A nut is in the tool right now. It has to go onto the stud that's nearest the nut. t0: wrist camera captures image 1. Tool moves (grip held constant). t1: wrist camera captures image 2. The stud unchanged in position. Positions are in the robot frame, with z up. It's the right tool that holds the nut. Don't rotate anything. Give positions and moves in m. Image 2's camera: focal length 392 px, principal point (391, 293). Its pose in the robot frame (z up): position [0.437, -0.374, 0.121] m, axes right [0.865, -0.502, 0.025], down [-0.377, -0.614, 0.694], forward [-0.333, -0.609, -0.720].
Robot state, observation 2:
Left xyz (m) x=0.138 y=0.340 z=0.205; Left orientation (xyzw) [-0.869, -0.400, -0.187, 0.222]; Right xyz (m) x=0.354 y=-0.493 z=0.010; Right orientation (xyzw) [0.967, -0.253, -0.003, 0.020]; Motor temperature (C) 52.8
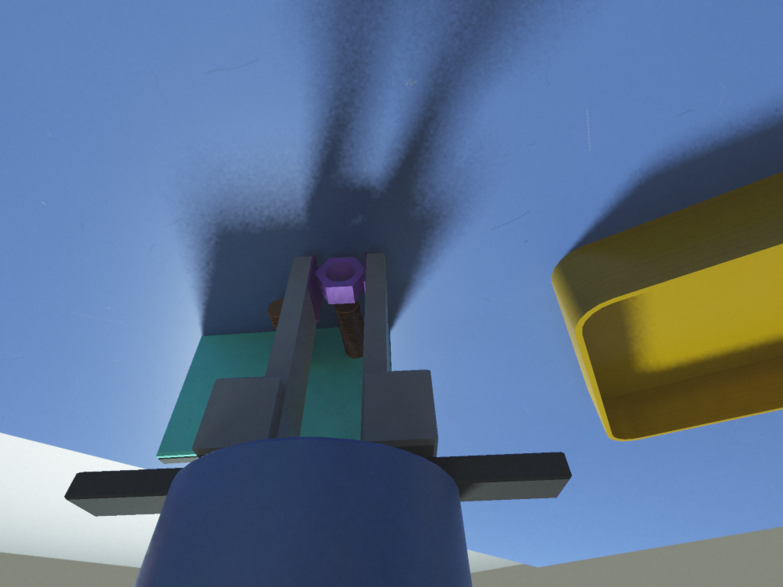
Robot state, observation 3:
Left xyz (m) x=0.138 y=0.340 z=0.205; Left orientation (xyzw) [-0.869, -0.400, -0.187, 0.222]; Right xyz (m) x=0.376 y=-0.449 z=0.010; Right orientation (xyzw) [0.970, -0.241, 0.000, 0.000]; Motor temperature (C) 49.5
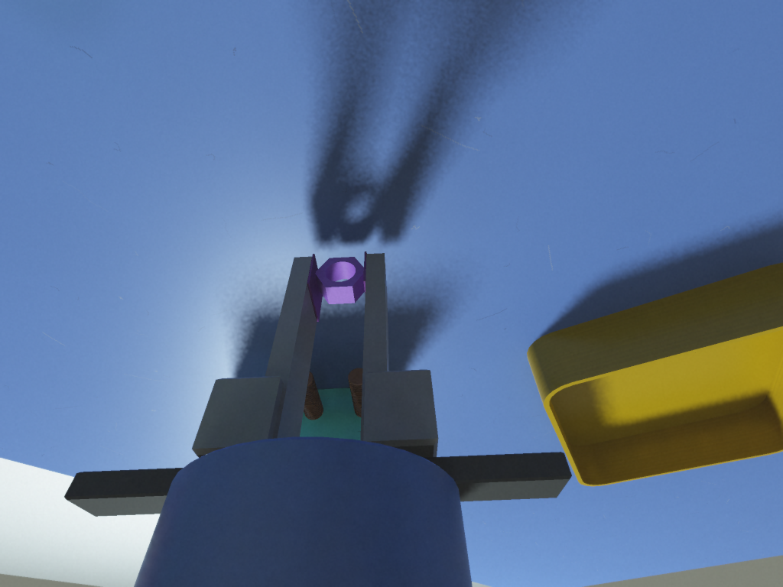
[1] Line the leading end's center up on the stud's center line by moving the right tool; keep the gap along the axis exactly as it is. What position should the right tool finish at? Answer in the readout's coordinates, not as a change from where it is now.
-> x=0.376 y=-0.449 z=0.010
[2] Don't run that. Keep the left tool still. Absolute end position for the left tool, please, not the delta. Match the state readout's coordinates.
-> x=0.138 y=0.340 z=0.205
